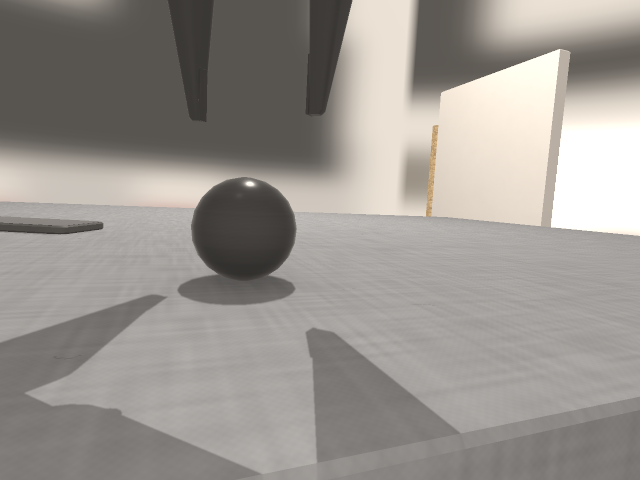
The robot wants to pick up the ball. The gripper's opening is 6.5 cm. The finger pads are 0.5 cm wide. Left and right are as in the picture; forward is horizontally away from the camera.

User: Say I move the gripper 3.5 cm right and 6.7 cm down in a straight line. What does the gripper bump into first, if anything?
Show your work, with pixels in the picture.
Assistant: Path of the gripper's tip: [251, 118] to [314, 251]
Height above the table: 8.5 cm to 1.7 cm
After 3.9 cm, a finger hits the ball at [231, 185].
Answer: The ball
